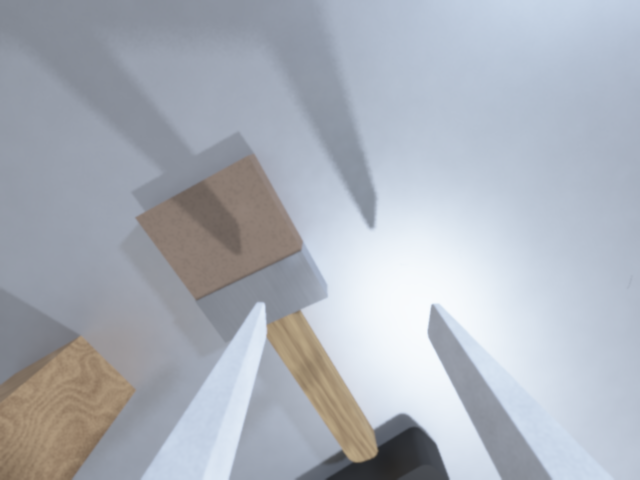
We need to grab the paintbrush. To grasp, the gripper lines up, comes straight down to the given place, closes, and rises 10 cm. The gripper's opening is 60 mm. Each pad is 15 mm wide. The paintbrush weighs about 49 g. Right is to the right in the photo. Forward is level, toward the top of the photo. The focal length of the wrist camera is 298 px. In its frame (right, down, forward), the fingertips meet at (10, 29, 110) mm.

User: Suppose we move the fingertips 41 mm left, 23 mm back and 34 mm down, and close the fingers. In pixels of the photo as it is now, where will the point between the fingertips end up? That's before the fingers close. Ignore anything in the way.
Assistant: (259, 317)

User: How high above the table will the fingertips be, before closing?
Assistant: 6 mm

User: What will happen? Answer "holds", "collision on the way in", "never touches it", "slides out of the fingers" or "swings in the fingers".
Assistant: holds
